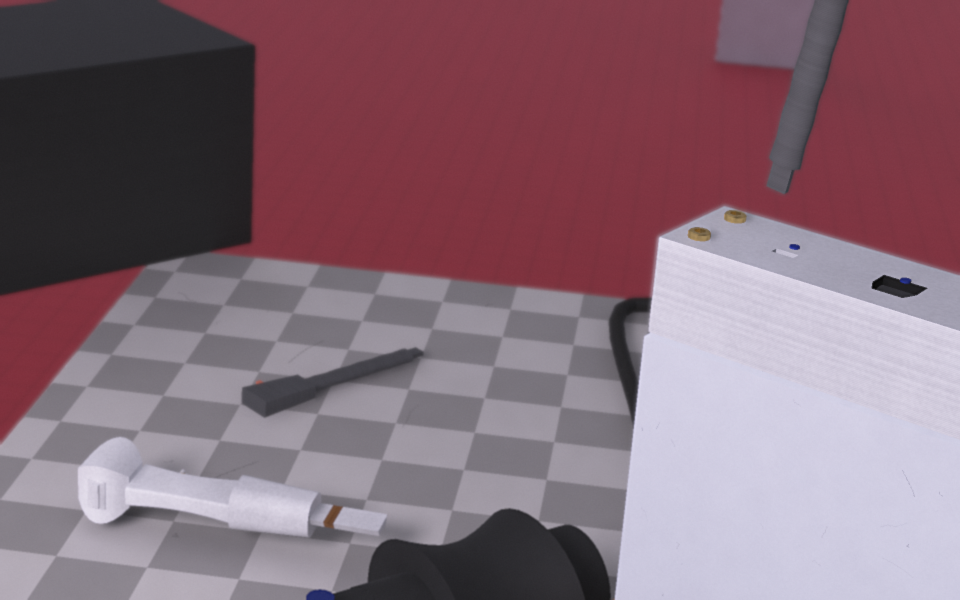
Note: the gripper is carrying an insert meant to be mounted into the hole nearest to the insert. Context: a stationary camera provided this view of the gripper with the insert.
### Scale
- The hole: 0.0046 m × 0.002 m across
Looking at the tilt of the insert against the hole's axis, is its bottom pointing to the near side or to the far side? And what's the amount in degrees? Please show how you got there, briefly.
Bottom at (777, 189)
30 mm back along its center line: (821, 37)
If it were straight, that would be at (799, 29)
The difference has a component of 2.8 px to the near side
At about 1.37 px/mm, that's 2.8 / 1.37 = 2.0 mm
Its tail end leans asin(2.0 / 30) = 4° that way, so its bottom points to the far side
=> Far side, 4 degrees

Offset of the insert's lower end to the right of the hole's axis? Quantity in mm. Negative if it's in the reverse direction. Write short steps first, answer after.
Bottom at (777, 189), hole at (784, 253)
Gap along the axis ≈ 12.3 mm
Pushed straight in, it lands at (768, 251)
Its miss has a component of 16.4 px left
Scale that way ≈ 5.45 px/mm
Offset = 16.4 / 5.45 = 3.0 mm
=> -3.0

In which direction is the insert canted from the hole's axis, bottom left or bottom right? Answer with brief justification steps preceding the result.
Bottom at (777, 189)
30 mm back along its center line: (821, 37)
If it were straight, that would be at (799, 29)
The difference has a component of 23.0 px right
At about 5.75 px/mm, that's 23.0 / 5.75 = 4.0 mm
Its tail end leans asin(4.0 / 30) = 8° that way, so its bottom points left
=> Left
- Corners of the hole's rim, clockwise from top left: (771, 251), (776, 248), (798, 255), (793, 257)
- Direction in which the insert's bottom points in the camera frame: [-0.18, 0.87, 0.47]
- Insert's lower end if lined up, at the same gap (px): (793, 190)
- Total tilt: 9 degrees
